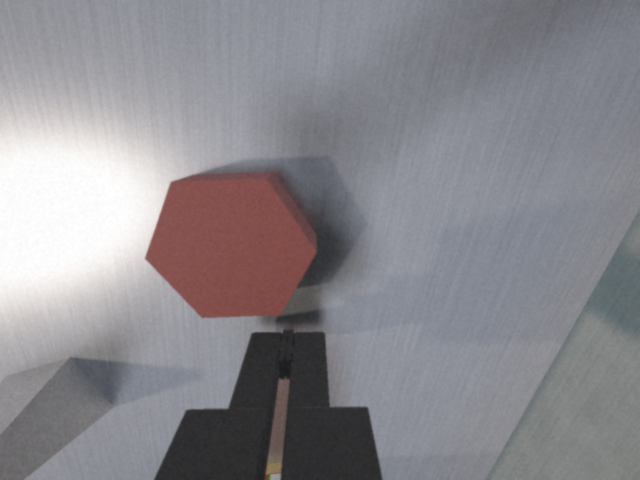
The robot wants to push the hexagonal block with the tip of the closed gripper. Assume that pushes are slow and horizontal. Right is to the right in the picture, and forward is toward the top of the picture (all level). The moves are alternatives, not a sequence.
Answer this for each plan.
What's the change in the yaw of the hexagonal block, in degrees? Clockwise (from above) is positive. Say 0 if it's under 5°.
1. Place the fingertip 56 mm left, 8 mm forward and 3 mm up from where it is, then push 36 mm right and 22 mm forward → -33
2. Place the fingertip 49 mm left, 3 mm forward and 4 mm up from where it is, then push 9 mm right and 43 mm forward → 21
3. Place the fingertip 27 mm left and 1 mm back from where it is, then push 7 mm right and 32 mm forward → 0
